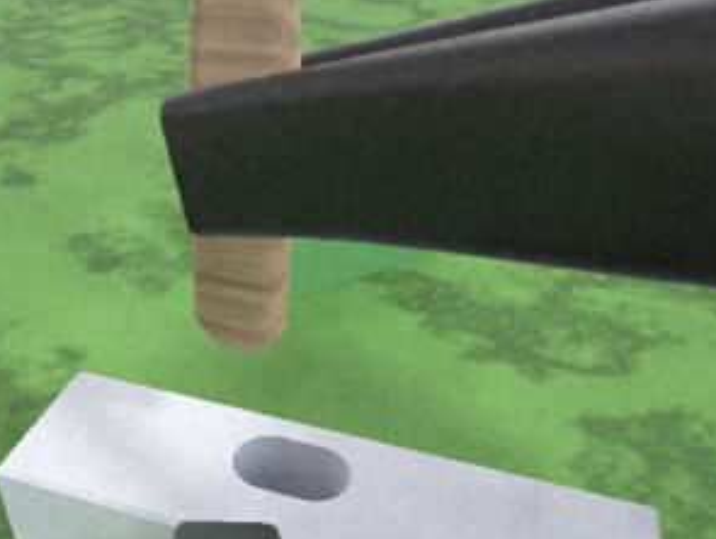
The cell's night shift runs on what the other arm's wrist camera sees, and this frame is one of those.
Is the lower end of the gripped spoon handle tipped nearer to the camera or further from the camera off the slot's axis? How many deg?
0°
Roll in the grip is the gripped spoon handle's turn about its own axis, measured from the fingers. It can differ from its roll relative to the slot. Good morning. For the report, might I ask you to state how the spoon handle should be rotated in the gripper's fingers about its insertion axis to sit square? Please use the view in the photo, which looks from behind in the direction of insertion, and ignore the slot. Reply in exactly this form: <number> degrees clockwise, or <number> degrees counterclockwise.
21 degrees clockwise
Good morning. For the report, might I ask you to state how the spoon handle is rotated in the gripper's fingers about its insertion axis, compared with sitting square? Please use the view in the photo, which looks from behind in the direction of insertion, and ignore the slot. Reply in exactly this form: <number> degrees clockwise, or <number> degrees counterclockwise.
21 degrees counterclockwise
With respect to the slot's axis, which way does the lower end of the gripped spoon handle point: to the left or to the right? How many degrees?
0°
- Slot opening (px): (291, 466)
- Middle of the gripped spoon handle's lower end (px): (239, 342)
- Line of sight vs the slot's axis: 45°
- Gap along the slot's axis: 27.5 mm
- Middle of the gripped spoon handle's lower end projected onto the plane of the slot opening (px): (237, 465)
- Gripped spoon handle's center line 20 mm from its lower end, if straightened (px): (241, 222)
